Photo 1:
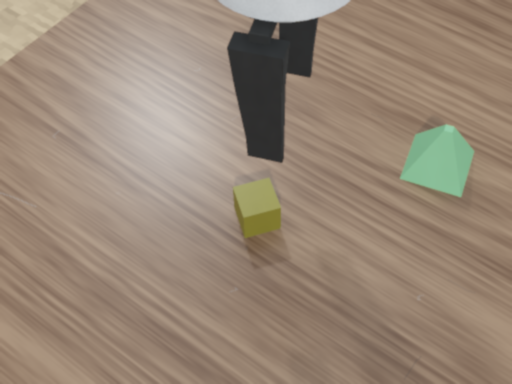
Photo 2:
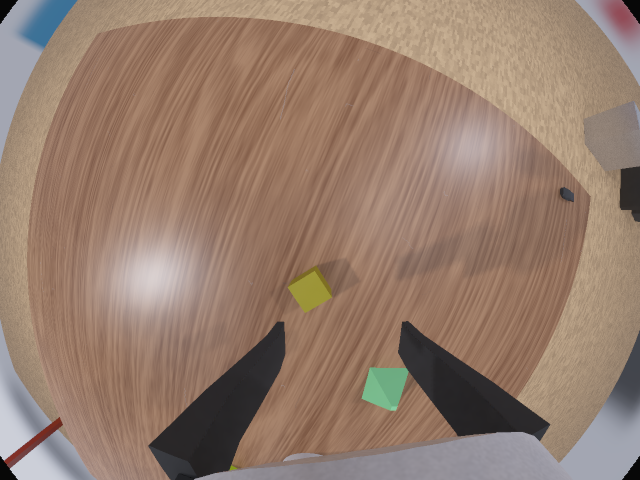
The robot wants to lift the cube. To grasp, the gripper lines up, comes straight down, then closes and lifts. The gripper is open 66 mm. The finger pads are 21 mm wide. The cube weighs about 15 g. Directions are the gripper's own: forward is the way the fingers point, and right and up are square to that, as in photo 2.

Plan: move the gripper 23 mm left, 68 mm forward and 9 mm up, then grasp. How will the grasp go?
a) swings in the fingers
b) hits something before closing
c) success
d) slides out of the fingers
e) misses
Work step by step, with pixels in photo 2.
Open fingertips: (270, 290) and (350, 291)
Their height above the table: 19 mm
Way in: clear.
The fingers overlap it by 7 mm from their tips.
Width at the pads: 34 mm
Once gripped, the pads press on it head-on.
Weight: about 15 g
Center of mass: (310, 288), 1 mm horizontally from the middle of where it's gripped
The pads can hold that.
Answer: c

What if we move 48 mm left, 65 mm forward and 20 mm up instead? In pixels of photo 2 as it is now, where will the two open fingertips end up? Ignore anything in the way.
(241, 276) and (319, 278)

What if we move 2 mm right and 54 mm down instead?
(292, 406) and (391, 405)
